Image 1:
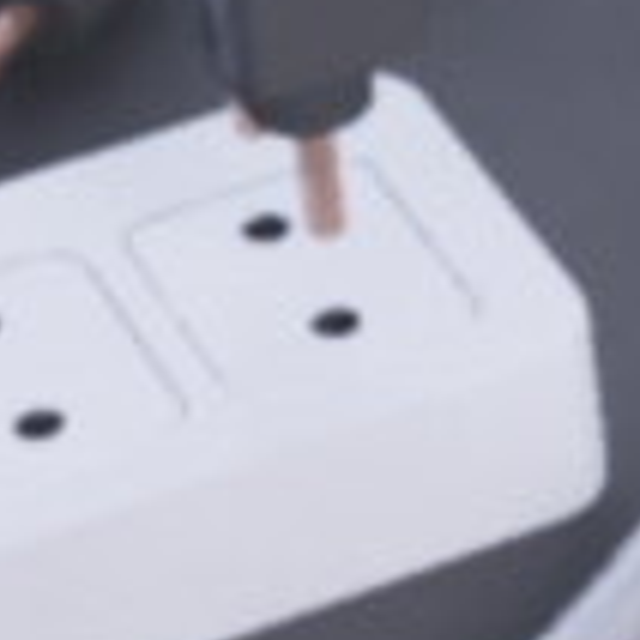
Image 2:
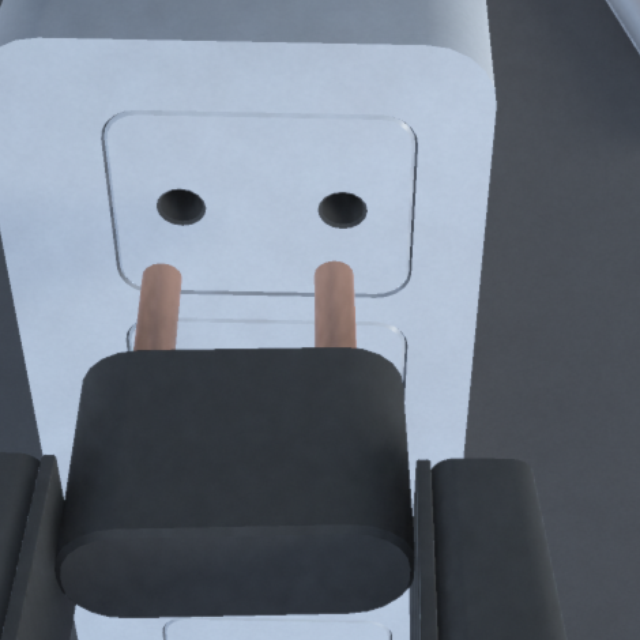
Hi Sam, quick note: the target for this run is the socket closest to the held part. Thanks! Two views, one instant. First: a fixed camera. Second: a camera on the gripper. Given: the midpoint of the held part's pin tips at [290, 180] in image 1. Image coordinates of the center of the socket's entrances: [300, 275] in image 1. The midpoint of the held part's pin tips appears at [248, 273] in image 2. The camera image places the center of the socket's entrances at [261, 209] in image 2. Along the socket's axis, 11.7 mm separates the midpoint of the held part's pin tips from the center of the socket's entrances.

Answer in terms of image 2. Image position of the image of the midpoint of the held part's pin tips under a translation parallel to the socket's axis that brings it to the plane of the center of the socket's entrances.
[255, 203]
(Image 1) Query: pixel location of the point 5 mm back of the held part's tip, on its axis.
[285, 142]
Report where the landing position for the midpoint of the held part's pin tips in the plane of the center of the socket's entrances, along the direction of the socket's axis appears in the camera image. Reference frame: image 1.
[305, 268]
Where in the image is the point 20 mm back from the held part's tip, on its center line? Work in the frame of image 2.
[242, 413]
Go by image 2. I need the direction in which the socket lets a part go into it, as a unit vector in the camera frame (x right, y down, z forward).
[0.01, -0.63, 0.78]
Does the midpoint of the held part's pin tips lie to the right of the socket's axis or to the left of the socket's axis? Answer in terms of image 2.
left
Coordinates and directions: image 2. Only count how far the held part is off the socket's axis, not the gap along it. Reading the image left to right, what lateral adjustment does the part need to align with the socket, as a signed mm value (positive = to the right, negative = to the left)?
+0.8 mm
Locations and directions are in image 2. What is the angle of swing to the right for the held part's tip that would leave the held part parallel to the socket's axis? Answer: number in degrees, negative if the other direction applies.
2.5
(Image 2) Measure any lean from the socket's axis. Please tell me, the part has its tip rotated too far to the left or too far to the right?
Too far to the left.
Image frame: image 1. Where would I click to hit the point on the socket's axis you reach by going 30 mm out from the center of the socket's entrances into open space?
[261, 42]
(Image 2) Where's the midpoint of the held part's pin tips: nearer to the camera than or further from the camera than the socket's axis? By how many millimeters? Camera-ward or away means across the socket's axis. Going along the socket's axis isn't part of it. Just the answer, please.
0.8 mm nearer
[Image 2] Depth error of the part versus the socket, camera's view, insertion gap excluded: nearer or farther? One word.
nearer
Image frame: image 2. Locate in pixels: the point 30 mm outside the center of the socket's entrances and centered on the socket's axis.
[242, 406]
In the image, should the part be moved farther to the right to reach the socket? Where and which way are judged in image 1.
No
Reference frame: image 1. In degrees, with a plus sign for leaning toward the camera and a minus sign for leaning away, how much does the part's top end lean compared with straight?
+2.4°
